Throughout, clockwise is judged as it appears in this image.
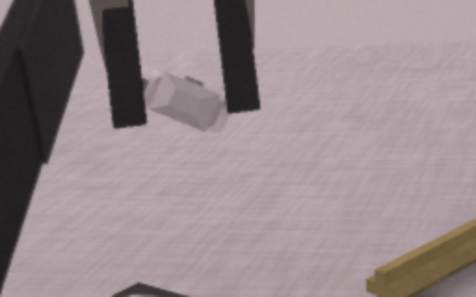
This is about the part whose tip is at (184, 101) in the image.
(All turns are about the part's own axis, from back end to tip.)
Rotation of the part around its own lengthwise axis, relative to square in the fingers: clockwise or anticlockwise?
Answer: clockwise

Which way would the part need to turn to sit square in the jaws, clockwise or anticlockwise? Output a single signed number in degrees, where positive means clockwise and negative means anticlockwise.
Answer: -30
